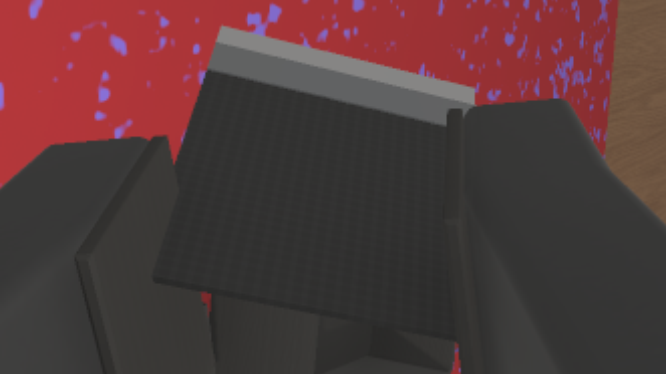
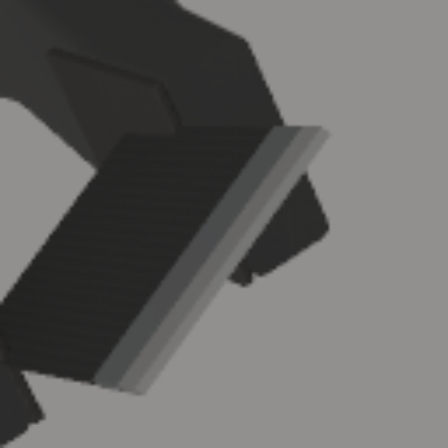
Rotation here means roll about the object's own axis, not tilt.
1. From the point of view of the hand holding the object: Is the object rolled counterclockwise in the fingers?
No
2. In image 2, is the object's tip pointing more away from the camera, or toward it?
Toward
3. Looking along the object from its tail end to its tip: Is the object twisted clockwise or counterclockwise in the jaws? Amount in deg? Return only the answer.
Clockwise, 22°
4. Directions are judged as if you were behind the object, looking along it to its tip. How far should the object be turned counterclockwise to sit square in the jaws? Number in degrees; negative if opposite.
22
